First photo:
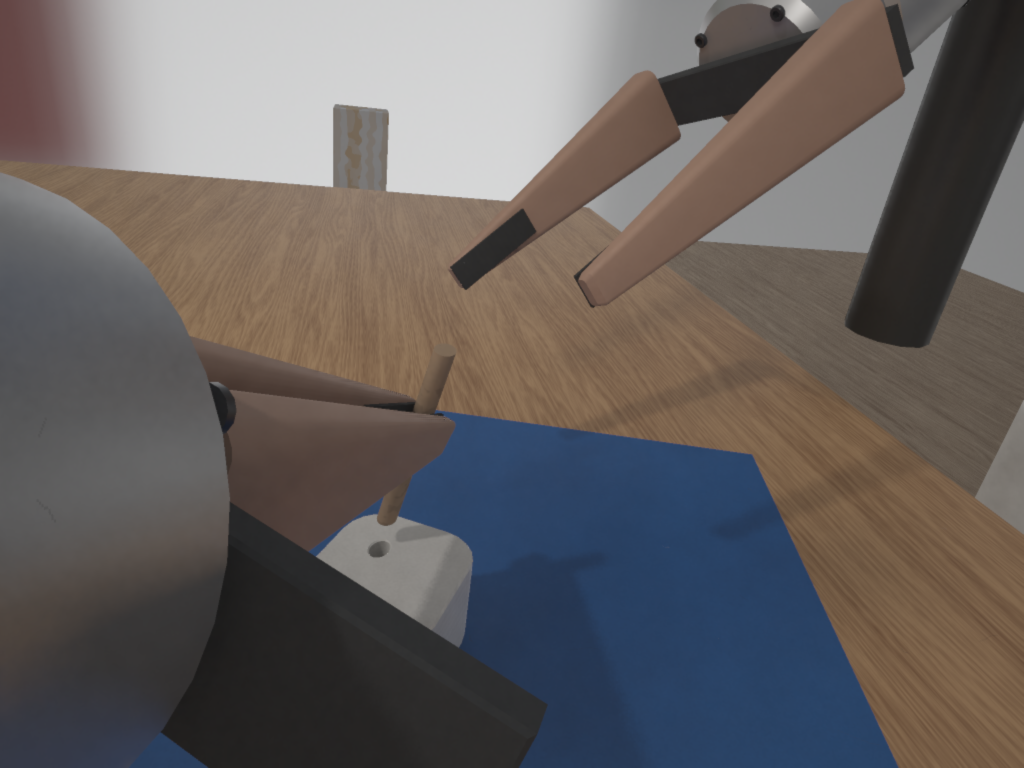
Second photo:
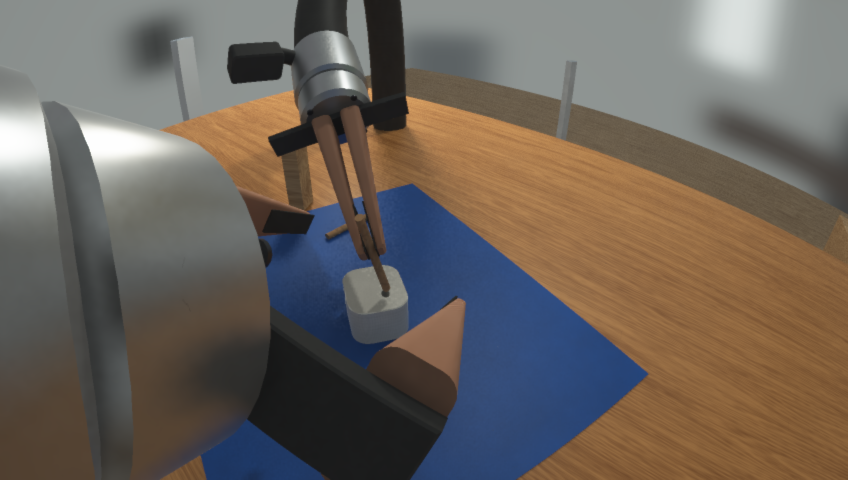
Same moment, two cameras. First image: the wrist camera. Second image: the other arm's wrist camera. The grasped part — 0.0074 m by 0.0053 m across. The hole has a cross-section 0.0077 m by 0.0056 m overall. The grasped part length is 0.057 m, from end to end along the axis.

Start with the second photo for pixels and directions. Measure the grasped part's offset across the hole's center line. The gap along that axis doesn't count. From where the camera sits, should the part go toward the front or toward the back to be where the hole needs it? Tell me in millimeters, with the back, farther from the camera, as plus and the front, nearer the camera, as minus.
+3.9 mm

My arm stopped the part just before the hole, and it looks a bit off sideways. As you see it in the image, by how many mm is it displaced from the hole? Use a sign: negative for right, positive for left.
-0.8 mm

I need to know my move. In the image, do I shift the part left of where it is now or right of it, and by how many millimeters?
Left of it, 0.8 mm

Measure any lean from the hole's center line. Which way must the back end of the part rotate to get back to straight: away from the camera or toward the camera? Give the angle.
Away from the camera, 3°

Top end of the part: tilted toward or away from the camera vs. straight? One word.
toward

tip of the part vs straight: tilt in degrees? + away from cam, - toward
+3°

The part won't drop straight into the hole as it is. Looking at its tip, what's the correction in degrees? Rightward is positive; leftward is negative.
-13°

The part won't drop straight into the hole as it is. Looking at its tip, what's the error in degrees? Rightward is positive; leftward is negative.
+13°

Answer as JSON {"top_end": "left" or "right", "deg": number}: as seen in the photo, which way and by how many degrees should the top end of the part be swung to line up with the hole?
{"top_end": "right", "deg": 13}
